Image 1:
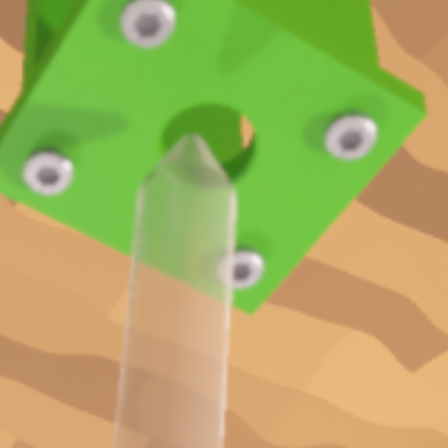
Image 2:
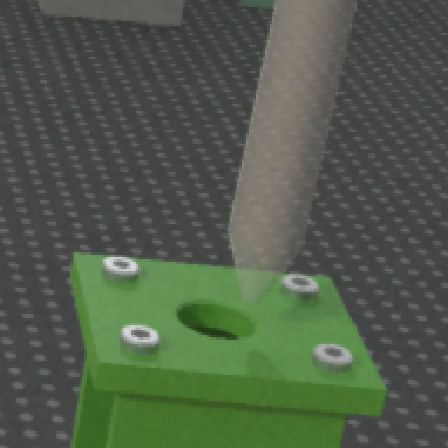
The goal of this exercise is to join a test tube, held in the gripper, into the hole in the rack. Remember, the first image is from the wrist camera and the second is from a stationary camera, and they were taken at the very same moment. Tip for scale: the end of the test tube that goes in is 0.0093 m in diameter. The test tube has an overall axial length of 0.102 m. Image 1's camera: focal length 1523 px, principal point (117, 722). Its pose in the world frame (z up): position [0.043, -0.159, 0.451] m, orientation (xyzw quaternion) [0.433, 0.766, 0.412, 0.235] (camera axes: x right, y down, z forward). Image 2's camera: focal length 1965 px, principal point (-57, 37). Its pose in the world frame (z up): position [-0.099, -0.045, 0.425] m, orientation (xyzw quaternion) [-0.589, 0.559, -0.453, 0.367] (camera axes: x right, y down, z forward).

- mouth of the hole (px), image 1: (207, 148)
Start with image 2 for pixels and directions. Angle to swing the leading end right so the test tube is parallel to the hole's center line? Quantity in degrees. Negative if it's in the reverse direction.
1
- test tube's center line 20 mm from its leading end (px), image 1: (180, 287)
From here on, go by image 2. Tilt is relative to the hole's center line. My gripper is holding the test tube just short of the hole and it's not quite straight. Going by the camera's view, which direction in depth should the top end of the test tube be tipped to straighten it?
Toward the camera
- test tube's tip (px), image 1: (191, 143)
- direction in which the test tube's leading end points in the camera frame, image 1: [0.08, -0.85, 0.52]
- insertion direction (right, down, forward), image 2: [-0.12, 0.94, 0.32]
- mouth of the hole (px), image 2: (216, 319)
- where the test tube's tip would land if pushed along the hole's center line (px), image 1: (190, 118)
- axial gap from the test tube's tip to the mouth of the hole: 4.1 mm
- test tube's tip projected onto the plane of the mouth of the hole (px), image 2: (245, 329)
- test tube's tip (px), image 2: (251, 299)
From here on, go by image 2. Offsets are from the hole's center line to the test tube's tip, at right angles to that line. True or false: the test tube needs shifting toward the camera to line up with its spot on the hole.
False
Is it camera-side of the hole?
Yes.
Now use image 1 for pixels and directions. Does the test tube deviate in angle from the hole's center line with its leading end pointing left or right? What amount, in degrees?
4° right
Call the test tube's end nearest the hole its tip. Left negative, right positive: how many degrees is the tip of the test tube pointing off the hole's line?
4°
